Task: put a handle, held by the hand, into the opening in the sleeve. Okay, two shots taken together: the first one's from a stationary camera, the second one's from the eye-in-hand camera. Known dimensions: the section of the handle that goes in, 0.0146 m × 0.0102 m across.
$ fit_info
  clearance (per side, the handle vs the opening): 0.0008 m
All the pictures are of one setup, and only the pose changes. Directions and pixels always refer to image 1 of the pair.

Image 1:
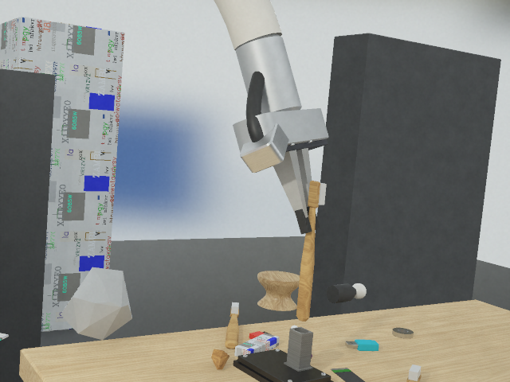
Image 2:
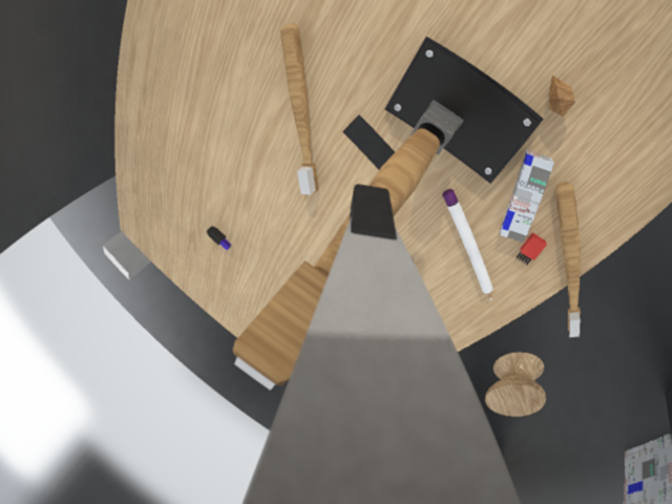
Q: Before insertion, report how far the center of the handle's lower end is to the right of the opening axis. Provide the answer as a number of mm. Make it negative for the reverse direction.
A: -0.1
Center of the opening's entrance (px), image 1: (301, 330)

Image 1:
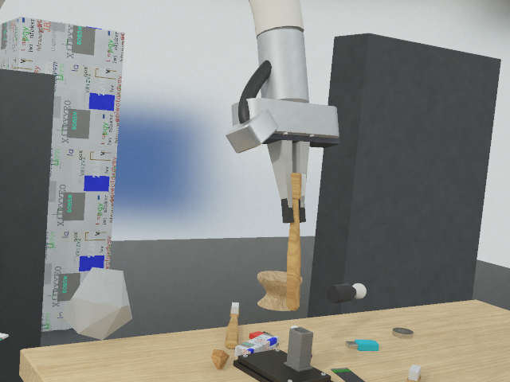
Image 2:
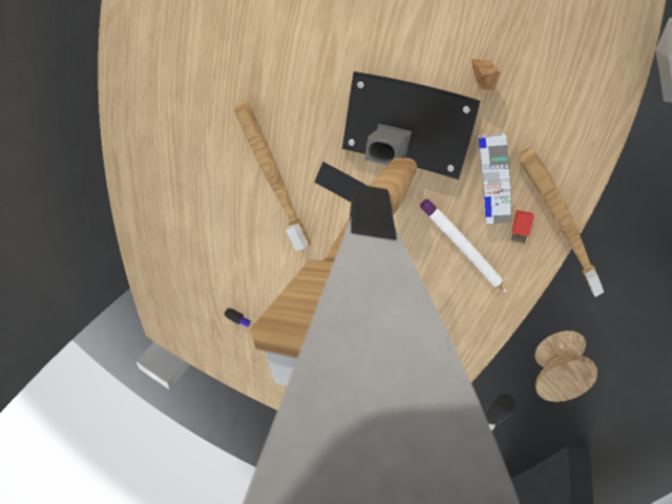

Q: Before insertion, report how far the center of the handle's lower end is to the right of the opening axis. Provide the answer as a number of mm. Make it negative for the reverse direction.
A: -10.9
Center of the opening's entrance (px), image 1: (301, 330)

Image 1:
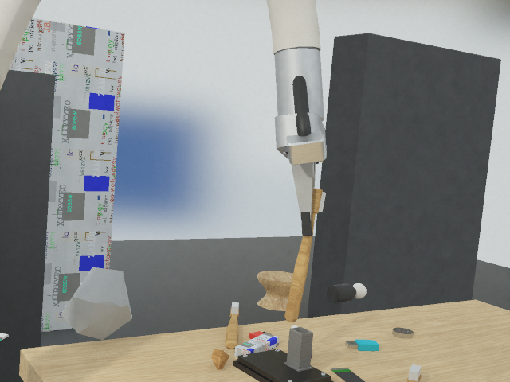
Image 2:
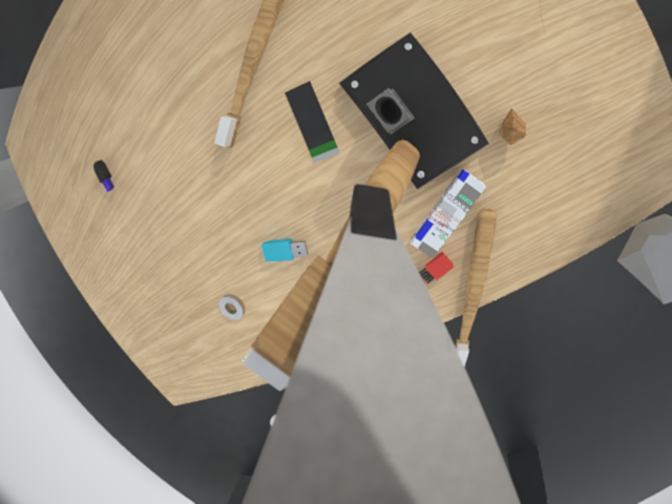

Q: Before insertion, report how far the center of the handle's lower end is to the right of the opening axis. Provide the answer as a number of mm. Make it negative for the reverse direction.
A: -12.1
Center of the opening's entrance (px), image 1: (301, 330)

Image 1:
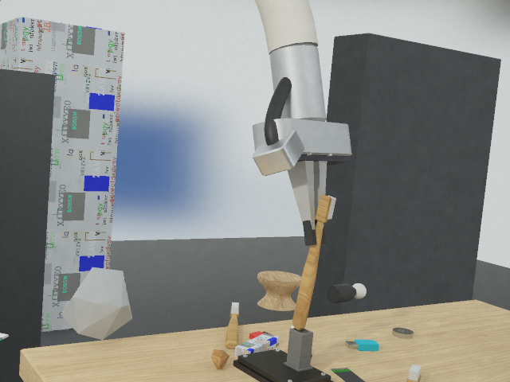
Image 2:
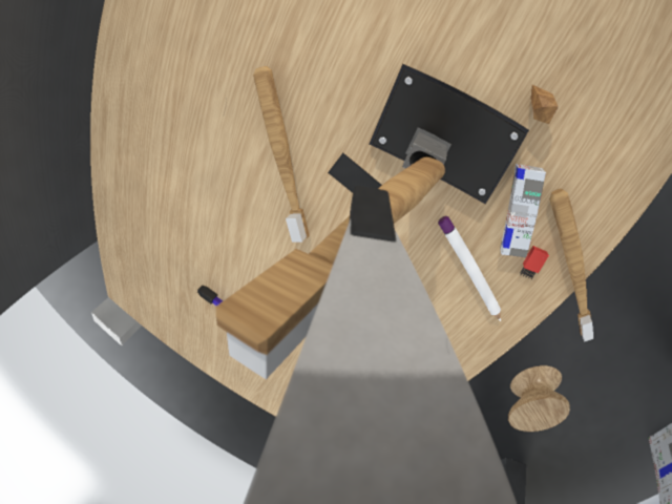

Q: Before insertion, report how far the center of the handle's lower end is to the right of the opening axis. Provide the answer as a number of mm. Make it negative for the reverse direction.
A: -3.8
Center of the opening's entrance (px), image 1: (301, 330)

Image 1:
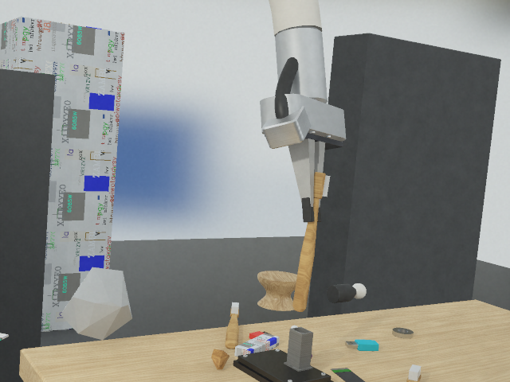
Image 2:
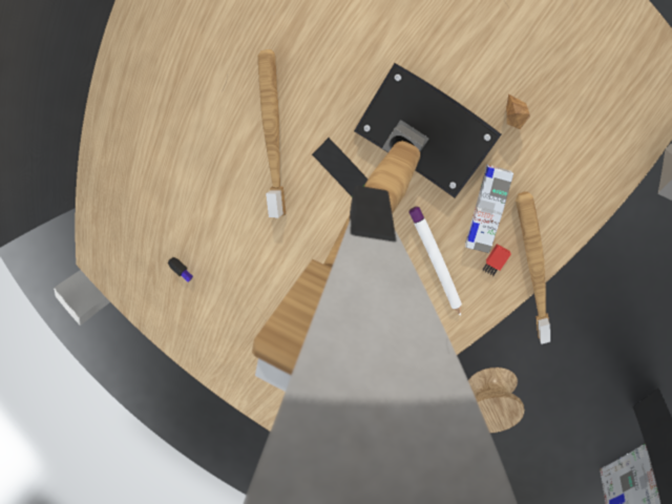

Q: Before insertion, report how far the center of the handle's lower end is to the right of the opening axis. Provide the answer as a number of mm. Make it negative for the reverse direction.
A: -4.8
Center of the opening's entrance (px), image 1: (301, 330)
